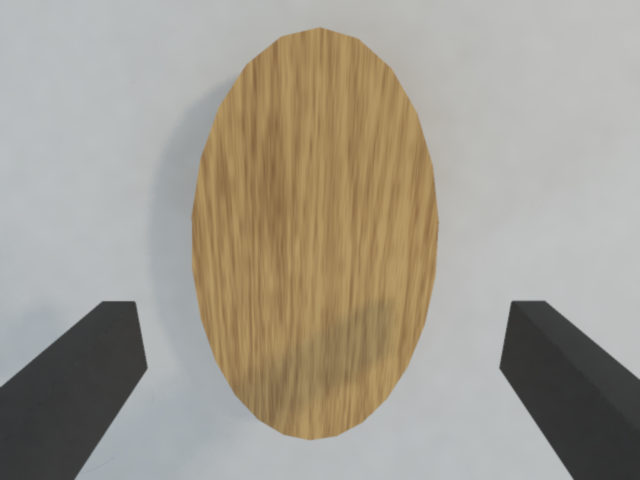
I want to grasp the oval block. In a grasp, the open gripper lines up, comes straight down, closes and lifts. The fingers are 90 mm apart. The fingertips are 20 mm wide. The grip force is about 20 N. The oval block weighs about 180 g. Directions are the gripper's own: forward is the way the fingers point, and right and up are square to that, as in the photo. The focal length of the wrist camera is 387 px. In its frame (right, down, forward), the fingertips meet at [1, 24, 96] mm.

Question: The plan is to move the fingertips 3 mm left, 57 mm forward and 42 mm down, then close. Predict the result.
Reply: It's held firmly, and lifts cleanly.
